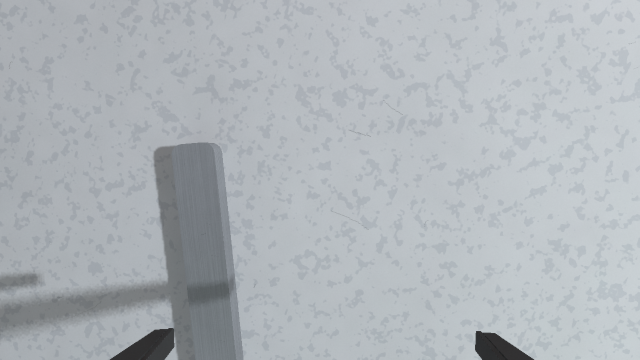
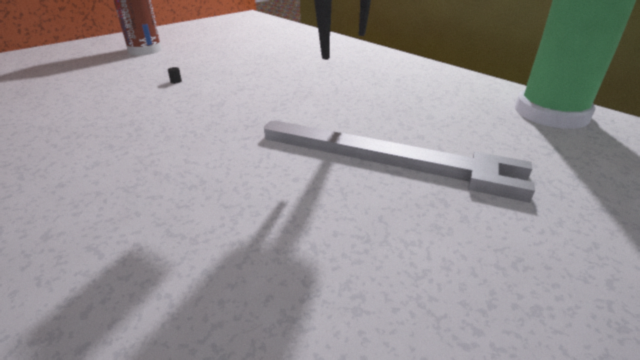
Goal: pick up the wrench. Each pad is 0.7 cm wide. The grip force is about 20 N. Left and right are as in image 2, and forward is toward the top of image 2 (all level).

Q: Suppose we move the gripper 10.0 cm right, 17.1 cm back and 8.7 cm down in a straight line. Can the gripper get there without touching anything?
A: No.
